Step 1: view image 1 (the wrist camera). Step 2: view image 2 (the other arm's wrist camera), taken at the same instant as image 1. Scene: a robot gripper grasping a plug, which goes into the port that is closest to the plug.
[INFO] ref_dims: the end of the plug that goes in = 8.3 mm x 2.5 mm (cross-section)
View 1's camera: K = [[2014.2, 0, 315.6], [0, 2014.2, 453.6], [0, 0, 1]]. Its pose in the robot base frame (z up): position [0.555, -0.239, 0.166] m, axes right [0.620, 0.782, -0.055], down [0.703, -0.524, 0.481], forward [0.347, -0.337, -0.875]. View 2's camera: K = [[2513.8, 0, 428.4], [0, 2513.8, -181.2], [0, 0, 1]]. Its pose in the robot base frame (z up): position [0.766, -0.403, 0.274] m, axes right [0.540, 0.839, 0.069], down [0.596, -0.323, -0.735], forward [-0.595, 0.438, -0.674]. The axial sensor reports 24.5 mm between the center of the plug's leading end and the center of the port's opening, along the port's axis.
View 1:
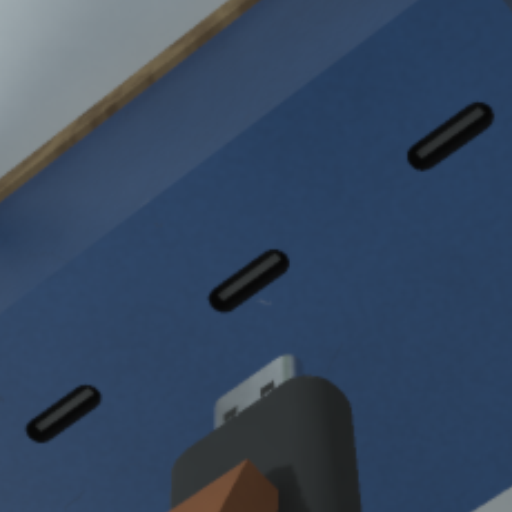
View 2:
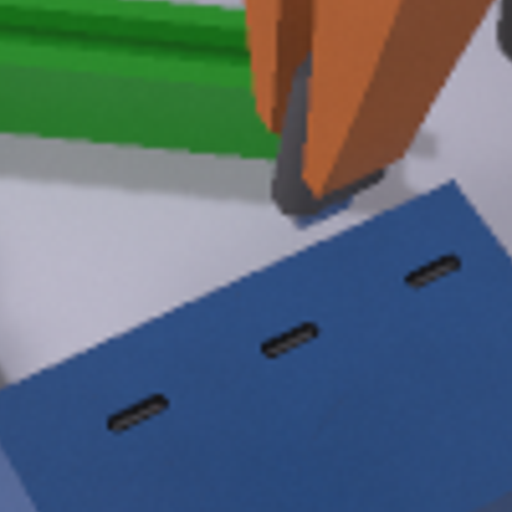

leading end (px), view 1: (258, 386)
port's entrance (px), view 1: (248, 281)
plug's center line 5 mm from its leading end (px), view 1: (260, 424)
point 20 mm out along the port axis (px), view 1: (239, 395)
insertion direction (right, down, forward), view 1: [0.01, -0.53, 0.85]
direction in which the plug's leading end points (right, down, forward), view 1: [-0.04, -0.59, 0.81]
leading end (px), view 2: (321, 212)
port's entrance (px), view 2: (290, 339)
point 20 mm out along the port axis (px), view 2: (301, 253)
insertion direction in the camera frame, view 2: [-0.11, 0.69, 0.72]
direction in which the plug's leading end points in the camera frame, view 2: [-0.15, 0.63, 0.76]
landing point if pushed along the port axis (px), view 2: (307, 319)
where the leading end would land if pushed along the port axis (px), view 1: (268, 246)

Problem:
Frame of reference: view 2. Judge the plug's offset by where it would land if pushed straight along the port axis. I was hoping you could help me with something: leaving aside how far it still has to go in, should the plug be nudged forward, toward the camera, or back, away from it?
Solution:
forward

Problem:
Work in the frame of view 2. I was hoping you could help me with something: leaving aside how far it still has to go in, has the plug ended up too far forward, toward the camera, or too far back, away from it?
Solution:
back

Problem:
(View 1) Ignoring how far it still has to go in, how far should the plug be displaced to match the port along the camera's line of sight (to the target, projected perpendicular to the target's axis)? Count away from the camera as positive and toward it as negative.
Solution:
+3.5 mm
